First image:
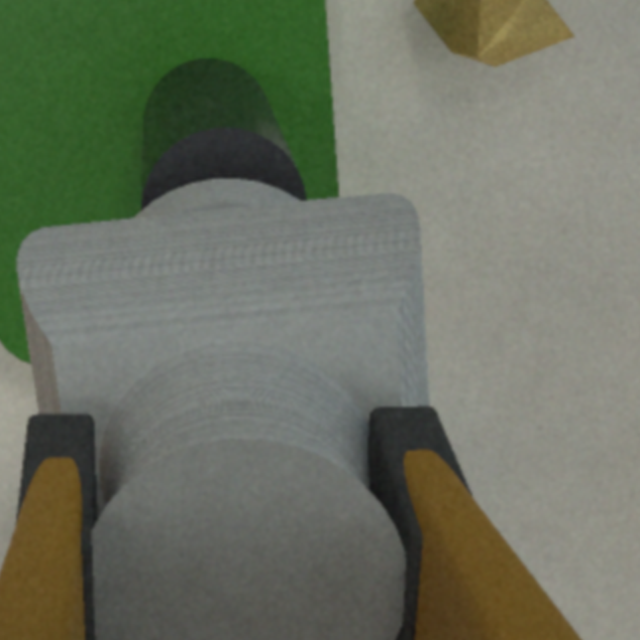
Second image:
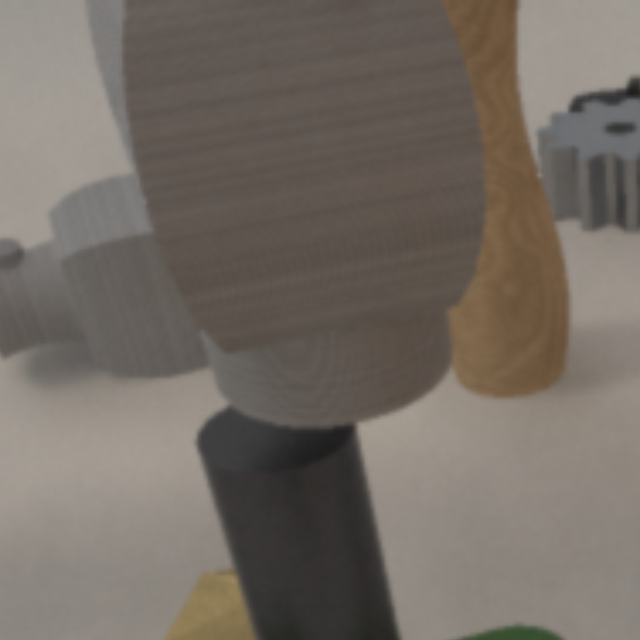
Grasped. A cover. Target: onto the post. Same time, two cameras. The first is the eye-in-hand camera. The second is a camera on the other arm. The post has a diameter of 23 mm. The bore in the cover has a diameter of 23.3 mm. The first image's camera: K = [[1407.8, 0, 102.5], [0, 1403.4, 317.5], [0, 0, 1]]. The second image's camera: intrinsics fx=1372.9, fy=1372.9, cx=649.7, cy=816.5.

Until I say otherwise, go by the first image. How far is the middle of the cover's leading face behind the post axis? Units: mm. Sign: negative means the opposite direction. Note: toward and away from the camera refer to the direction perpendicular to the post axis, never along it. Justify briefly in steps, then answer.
The first image: leading end at (225,299), post at (223,209)
The second image: leading end at (335,364), post at (276,430)
Let g be the gap along the axis, d the offset away from the first image's camera, and s the offset to the right in the first image
s ≈ -1.8 mm
In the first image it looks 12.0 mm out along the axis: 0.26 g + 0.97 d + 0.02 s = 12.0
In the second image it looks 7.4 mm out along the axis: 0.88 g + 0.06 d + 0.48 s = 7.4
Solving: g = 8.7 mm, d = 10.1 mm
Final answer: 10.1
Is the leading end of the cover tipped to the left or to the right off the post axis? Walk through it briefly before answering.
Leading end at (225,299)
50 mm back along its center line: (235,452)
If it were straight, that would be at (249,452)
The difference has a component of 14.6 px to the left
At about 9.85 px/mm, that's 14.6 / 9.85 = 1.5 mm
Its rear end leans asin(1.5 / 50) = 2° that way, so its leading end points to the right
Final answer: right
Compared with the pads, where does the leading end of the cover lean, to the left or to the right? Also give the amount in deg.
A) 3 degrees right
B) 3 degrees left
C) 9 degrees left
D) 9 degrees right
A
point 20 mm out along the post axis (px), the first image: (231,249)
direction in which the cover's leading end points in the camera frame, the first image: [0.06, -0.33, 0.94]
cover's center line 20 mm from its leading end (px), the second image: (306,224)
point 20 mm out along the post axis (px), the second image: (242,298)
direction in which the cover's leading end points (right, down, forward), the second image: [0.02, 0.67, 0.74]
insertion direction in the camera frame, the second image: [0.03, 0.69, 0.72]
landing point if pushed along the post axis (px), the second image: (347,418)
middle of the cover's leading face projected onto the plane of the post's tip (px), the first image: (222,280)
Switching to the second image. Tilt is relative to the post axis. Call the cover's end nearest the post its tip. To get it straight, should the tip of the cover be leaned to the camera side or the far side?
Lean it 2° to the camera side.
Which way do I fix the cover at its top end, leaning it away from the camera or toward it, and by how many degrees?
Away from the camera, 2°
